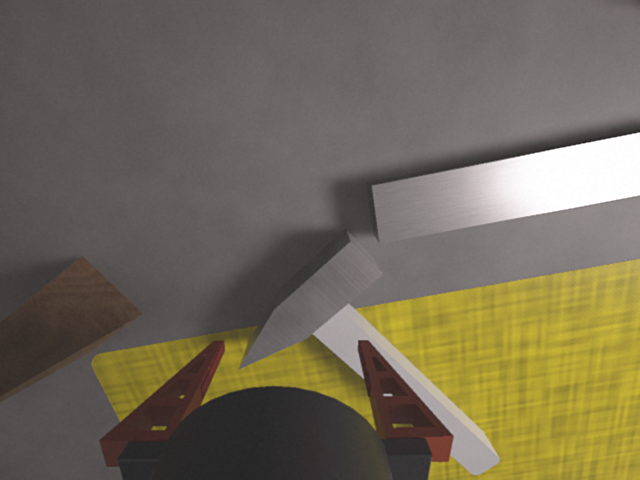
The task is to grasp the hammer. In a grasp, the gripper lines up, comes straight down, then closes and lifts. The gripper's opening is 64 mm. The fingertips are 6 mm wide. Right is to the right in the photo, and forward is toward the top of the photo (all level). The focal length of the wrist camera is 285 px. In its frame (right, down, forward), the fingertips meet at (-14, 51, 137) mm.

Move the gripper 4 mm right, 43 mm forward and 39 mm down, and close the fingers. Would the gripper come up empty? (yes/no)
yes
